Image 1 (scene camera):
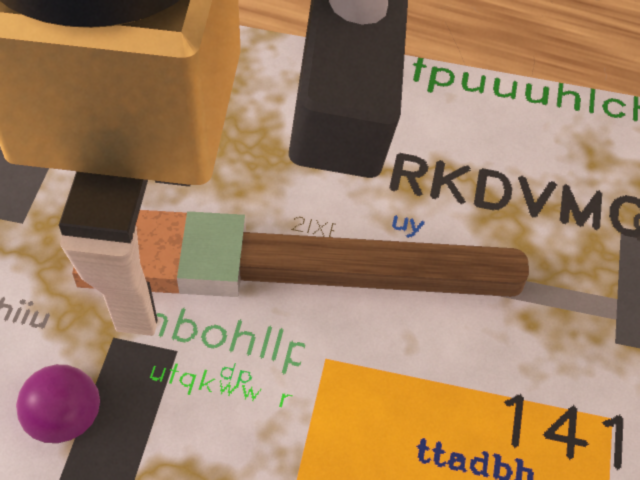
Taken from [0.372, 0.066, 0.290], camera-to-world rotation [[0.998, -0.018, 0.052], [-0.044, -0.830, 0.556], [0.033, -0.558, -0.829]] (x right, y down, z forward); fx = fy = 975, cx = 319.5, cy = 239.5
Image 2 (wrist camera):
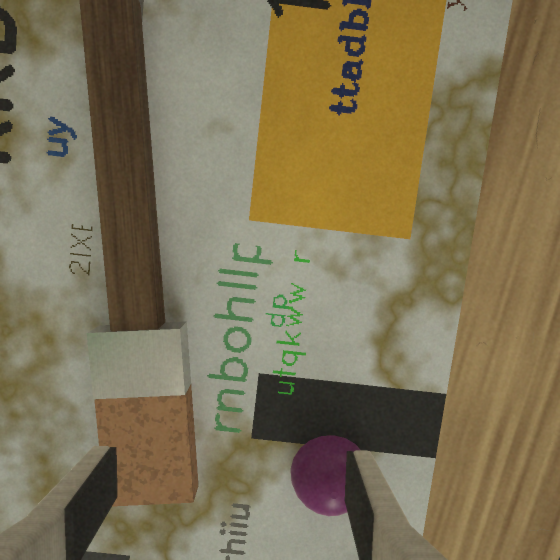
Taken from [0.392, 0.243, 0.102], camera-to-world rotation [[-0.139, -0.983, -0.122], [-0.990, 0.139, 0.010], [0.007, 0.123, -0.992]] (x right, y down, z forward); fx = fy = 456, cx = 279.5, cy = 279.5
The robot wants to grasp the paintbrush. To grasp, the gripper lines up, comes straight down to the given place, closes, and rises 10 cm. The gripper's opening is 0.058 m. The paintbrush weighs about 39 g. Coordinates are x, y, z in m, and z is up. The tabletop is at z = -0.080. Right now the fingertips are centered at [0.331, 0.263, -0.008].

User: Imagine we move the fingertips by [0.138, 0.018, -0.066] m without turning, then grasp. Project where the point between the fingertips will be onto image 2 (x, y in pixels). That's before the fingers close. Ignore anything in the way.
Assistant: [143, 25]

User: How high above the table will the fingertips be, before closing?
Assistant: 0.006 m

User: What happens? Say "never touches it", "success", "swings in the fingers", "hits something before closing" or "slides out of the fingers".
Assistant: success
